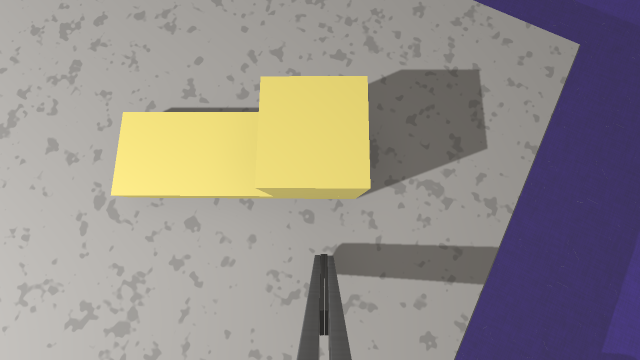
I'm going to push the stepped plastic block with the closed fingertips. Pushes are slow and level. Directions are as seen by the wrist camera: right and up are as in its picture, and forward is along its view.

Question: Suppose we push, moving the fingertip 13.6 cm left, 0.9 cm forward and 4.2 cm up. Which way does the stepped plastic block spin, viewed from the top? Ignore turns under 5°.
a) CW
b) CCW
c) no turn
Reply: c
